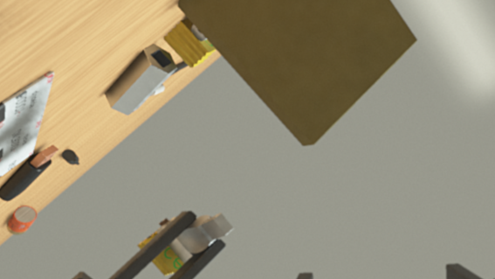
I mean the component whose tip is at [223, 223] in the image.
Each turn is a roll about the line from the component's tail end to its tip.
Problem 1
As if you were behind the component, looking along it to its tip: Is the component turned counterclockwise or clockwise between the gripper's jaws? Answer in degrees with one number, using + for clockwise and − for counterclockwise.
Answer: -6.8
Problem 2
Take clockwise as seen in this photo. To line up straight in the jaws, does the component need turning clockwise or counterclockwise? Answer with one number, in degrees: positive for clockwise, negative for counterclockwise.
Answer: -6.8
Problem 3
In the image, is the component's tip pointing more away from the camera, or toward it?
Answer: toward
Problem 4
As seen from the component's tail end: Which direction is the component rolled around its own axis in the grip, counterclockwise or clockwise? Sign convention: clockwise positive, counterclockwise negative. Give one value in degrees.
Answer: -6.8
